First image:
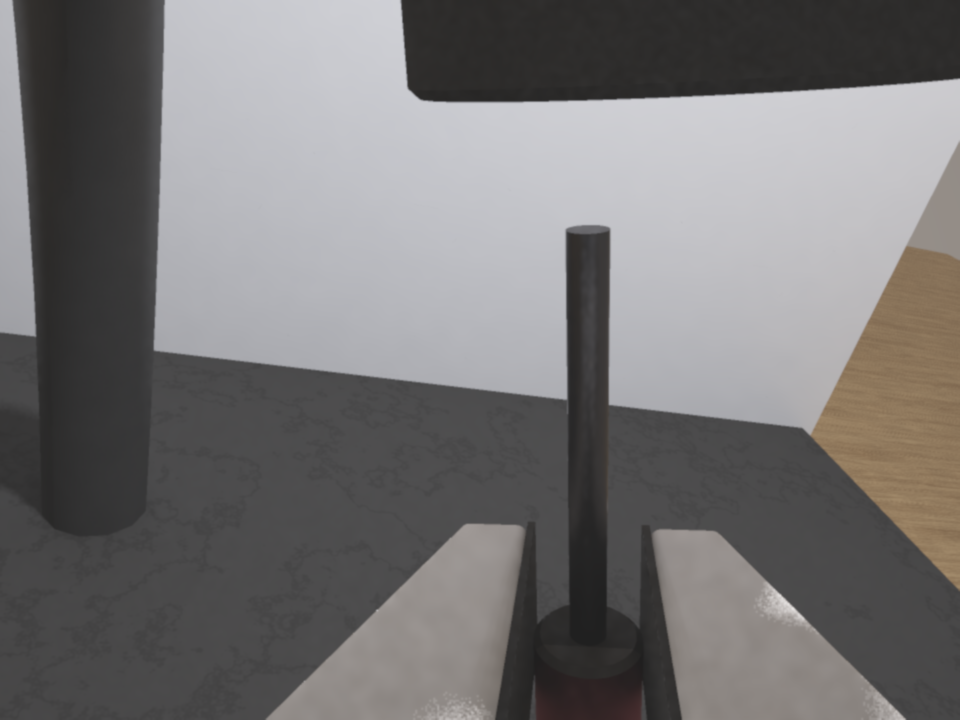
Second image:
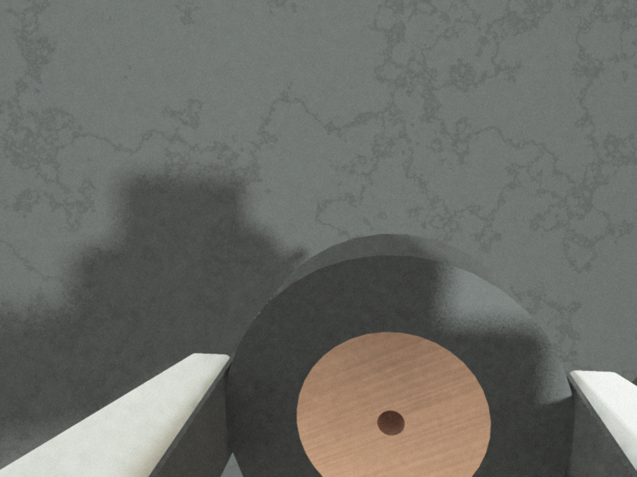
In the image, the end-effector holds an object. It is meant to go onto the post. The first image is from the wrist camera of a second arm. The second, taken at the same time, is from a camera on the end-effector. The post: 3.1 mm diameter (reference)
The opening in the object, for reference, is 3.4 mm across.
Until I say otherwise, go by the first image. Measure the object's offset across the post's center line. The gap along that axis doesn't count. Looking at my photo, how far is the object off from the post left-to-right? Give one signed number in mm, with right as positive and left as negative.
+6.5 mm
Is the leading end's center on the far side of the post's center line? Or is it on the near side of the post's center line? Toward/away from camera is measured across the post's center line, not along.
Far side
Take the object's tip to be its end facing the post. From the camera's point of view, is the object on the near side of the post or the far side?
The far side.
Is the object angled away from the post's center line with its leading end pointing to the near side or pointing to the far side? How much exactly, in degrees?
0 degrees
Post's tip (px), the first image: [587, 229]
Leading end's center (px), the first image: [681, 84]
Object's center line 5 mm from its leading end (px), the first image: [684, 13]
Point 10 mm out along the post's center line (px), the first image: [587, 76]
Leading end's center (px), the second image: [391, 369]
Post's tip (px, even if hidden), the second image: [379, 417]
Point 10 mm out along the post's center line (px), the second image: [377, 450]
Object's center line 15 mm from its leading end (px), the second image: [391, 421]
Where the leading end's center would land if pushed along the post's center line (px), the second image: [391, 347]
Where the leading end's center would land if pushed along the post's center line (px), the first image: [677, 199]
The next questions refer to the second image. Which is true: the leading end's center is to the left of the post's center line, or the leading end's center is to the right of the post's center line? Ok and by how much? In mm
Right, 1.6 mm
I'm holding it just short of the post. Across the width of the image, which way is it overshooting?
To the right.
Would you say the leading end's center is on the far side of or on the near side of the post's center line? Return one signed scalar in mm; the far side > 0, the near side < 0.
-13.1
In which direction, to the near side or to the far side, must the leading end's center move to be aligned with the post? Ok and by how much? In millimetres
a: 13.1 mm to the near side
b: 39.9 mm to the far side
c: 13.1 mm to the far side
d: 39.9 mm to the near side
c
